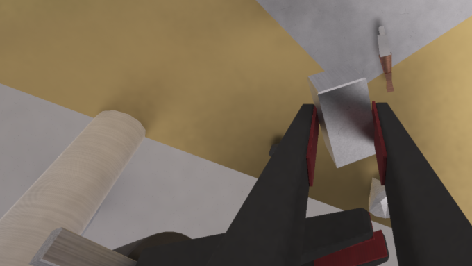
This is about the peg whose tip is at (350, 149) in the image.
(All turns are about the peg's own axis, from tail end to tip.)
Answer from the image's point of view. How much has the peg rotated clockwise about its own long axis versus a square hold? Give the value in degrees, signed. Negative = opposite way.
-18.0
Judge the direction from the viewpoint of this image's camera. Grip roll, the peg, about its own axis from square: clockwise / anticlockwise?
anticlockwise
